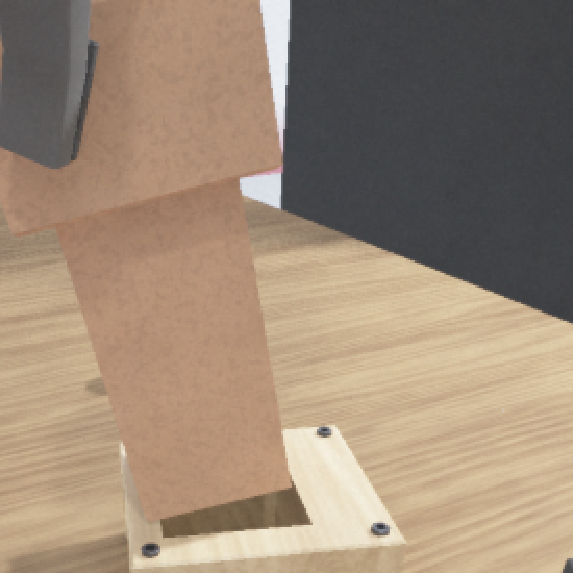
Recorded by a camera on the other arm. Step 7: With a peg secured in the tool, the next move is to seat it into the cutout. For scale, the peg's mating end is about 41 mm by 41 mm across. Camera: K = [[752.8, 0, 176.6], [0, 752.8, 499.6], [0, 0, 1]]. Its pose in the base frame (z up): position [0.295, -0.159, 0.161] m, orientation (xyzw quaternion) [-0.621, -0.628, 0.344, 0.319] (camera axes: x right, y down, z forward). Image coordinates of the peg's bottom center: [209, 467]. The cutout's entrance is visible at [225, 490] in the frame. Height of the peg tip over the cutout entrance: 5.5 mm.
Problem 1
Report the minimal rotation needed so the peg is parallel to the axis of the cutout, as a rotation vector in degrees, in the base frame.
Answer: [-11, -1, 0]
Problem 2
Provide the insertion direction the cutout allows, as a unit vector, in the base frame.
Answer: [0.00, 0.00, -1.00]
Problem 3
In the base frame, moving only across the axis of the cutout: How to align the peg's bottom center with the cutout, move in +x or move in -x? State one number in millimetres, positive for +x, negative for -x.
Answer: 4
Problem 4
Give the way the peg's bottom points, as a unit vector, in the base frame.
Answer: [-0.01, 0.20, -0.98]
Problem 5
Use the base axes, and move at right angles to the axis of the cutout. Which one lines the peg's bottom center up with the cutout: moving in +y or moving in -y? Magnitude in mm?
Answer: +y, 5 mm
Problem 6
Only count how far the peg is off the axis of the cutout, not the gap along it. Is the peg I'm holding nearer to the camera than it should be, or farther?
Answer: It's farther than it should be.
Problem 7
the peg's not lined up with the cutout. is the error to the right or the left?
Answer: to the left
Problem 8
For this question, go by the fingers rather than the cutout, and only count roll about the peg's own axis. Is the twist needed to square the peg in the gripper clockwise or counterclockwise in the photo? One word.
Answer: clockwise
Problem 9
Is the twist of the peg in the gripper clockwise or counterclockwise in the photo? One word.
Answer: counterclockwise
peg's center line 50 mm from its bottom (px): [171, 308]
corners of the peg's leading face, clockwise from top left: [139, 449], [263, 419], [291, 487], [147, 522]
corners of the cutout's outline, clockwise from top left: [150, 460], [279, 449], [312, 524], [163, 538]
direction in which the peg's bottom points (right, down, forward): [0.22, 0.80, 0.55]
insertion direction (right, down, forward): [0.03, 0.83, 0.56]
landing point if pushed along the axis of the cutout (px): [209, 482]
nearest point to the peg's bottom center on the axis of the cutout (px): [226, 474]
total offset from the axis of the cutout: 6 mm
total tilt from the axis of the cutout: 11°
